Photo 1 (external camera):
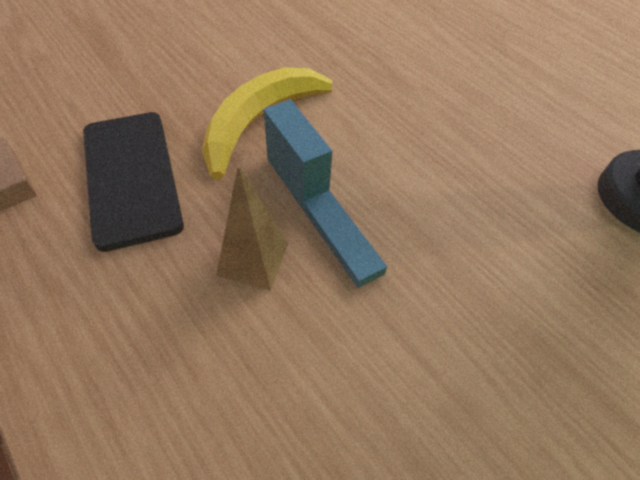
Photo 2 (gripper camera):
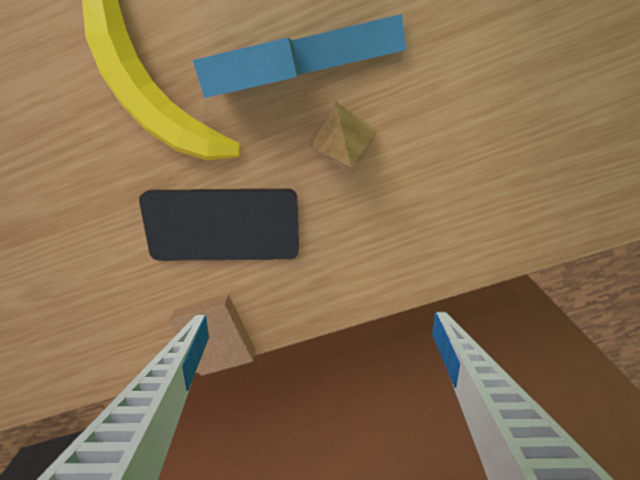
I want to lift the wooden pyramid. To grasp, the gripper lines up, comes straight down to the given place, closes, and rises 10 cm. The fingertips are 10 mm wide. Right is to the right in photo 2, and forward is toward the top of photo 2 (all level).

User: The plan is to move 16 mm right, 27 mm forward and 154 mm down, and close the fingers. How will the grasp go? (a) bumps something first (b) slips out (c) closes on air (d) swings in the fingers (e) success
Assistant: e

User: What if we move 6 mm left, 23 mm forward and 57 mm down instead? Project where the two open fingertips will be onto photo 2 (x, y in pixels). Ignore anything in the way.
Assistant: (219, 215) and (396, 213)

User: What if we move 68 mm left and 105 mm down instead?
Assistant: (138, 223) and (277, 222)

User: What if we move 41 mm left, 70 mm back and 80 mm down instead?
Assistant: (186, 342) and (322, 341)

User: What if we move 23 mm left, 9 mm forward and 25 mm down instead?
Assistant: (164, 273) and (365, 271)

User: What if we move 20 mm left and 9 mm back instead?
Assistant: (159, 345) and (380, 343)

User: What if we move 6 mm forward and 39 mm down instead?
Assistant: (227, 264) and (413, 262)

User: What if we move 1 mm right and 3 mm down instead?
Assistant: (212, 321) and (434, 319)

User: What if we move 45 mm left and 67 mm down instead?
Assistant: (153, 250) and (315, 248)
